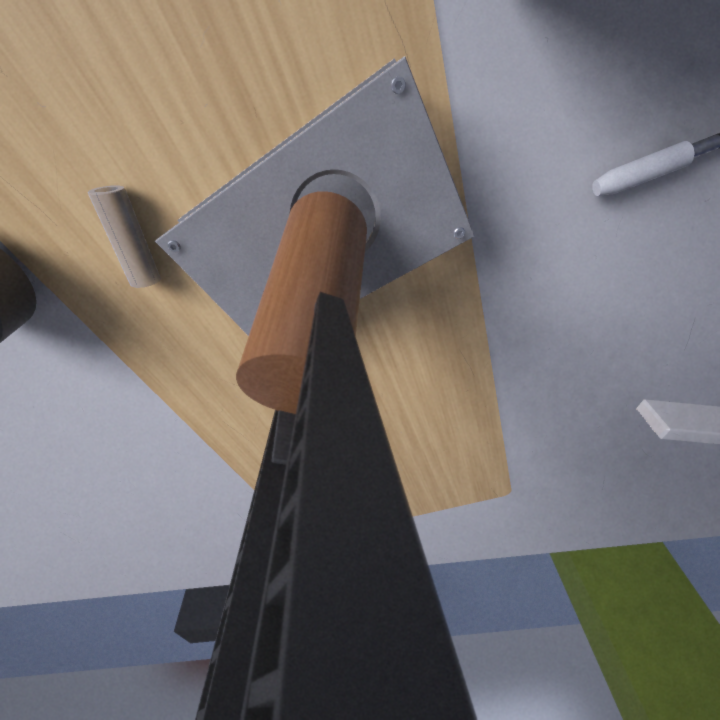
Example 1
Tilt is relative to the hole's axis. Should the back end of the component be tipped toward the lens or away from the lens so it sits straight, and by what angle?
Toward the lens, 15.8°
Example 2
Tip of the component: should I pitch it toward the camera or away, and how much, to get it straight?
Away, 15.8°
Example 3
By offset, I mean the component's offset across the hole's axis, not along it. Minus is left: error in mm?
-3 mm
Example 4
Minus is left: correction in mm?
3 mm
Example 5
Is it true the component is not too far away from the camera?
No
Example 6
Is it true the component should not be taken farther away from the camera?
Yes
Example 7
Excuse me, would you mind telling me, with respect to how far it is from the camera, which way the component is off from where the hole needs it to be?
Too far from the camera
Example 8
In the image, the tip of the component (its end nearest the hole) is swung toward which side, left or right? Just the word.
right
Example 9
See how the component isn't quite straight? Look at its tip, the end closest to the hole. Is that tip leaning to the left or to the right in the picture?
Right
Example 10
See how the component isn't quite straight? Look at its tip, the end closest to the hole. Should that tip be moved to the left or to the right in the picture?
Left
